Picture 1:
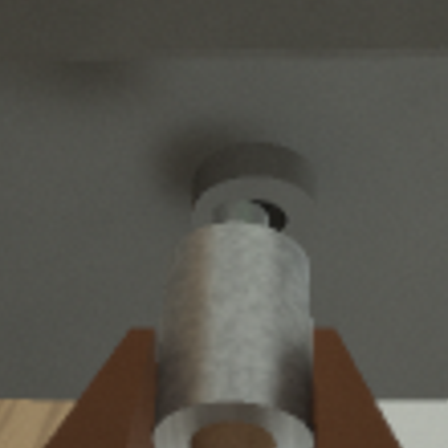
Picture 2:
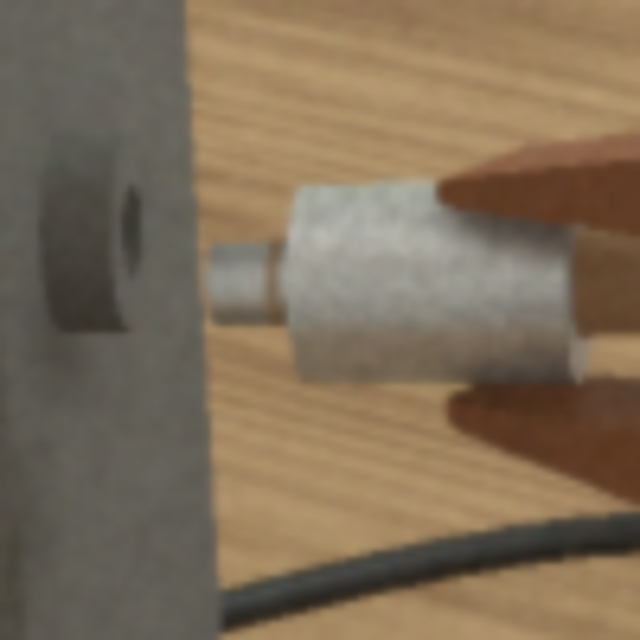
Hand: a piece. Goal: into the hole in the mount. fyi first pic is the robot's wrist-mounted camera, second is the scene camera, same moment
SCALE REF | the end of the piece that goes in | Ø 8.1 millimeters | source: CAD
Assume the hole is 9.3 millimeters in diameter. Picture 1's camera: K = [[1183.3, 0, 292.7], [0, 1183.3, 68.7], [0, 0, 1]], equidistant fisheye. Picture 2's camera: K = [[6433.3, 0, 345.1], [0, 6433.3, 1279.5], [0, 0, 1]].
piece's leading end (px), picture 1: (238, 218)
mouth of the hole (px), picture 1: (255, 220)
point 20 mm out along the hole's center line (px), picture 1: (254, 327)
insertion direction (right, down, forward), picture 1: [-0.01, -0.67, 0.74]
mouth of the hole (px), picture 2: (132, 231)
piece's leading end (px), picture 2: (214, 284)
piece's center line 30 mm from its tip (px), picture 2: (522, 284)
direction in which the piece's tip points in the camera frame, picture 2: [-0.98, -0.03, 0.18]
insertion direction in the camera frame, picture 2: [-0.98, -0.03, 0.18]
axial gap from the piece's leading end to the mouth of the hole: 10.6 mm
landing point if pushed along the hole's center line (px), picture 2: (106, 284)
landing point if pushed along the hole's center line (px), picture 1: (240, 162)
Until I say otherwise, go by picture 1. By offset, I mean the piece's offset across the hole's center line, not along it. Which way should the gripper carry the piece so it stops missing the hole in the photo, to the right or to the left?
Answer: It should carry it to the right.
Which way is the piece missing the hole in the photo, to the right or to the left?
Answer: It's missing it to the left.
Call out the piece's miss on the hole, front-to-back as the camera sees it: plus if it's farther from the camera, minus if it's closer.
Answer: -12.7 mm
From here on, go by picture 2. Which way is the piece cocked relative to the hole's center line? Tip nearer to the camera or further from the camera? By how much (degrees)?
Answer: 0°
